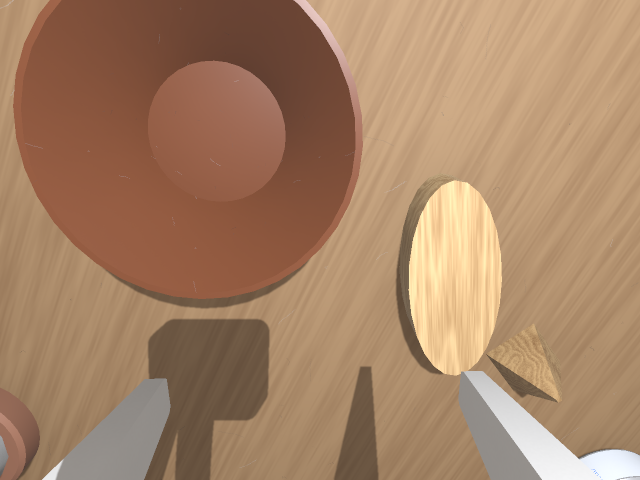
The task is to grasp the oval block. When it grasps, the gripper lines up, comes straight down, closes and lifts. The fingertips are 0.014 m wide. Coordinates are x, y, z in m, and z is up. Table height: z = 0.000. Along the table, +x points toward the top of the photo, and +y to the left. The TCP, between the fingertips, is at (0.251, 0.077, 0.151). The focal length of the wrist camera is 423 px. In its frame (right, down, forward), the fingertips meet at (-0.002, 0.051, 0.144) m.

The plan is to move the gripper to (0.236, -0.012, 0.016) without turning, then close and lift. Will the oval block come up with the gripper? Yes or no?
Yes
